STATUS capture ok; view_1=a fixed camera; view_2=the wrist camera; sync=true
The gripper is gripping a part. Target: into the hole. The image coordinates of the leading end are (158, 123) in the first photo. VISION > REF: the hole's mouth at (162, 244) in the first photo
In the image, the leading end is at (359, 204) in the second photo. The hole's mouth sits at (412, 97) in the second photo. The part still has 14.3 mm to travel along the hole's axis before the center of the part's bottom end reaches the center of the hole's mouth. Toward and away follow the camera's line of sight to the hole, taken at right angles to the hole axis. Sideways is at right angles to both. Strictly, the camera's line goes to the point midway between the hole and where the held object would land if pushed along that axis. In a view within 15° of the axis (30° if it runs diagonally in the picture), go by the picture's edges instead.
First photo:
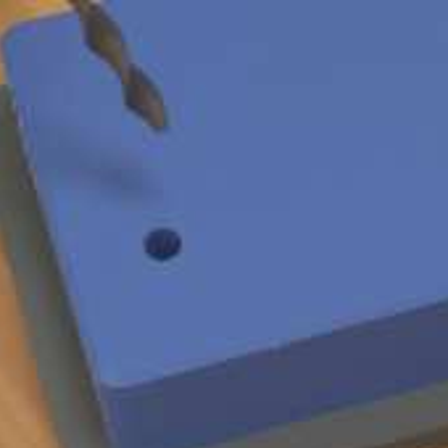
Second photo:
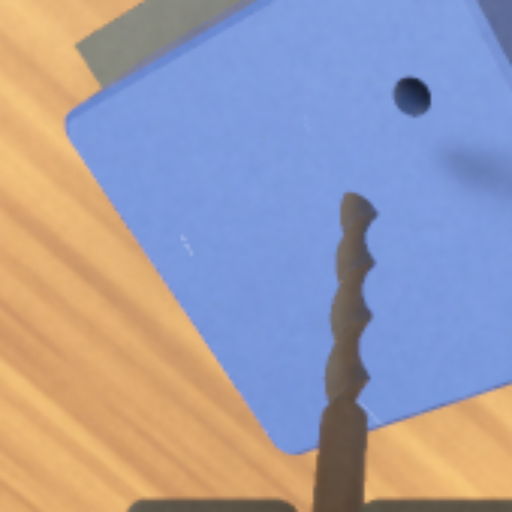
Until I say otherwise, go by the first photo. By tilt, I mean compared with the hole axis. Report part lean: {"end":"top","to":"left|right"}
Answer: {"end":"top","to":"left"}
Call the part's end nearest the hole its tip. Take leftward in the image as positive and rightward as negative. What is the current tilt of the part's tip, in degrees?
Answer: -17.8°
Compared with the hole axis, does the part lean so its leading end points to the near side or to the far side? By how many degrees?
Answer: Near side, 9.9°
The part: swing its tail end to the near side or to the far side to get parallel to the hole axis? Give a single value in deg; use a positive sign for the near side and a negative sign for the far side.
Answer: 9.9
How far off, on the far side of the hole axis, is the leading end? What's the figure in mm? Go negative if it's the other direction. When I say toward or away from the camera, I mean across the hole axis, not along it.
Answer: 4.1
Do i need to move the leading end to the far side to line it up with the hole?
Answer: No
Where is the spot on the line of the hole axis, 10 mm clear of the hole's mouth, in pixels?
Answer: (152, 187)
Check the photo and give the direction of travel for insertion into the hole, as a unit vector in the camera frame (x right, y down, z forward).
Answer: [0.05, 0.42, 0.90]
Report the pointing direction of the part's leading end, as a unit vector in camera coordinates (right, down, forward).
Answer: [0.38, 0.49, 0.79]
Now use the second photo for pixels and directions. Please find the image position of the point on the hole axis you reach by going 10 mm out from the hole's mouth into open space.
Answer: (373, 138)
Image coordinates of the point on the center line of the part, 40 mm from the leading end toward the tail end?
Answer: (339, 483)
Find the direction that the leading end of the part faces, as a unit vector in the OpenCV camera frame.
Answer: [0.00, -0.64, 0.77]
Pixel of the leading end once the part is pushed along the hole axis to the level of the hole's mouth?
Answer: (415, 141)
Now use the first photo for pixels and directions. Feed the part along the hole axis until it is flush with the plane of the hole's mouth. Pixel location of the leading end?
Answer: (172, 207)
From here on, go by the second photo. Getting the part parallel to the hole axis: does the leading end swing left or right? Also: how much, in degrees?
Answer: Right, 16.2°
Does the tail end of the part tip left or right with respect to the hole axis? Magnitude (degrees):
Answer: Right, 16.2°
